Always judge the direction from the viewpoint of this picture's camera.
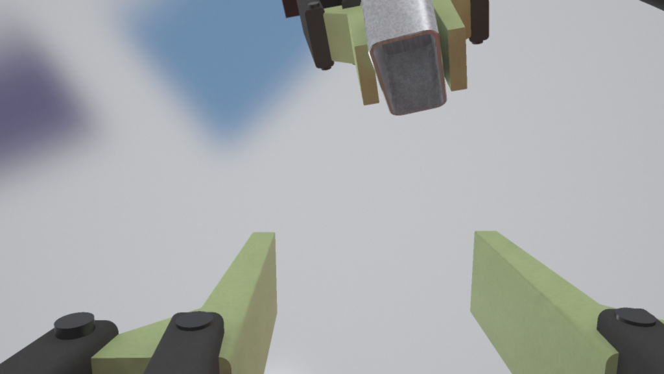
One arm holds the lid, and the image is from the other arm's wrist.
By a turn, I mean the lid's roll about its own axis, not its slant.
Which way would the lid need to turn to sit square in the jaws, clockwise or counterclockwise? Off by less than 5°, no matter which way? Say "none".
Clockwise
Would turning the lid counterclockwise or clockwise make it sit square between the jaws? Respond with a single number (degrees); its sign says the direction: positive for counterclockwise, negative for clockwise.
-7
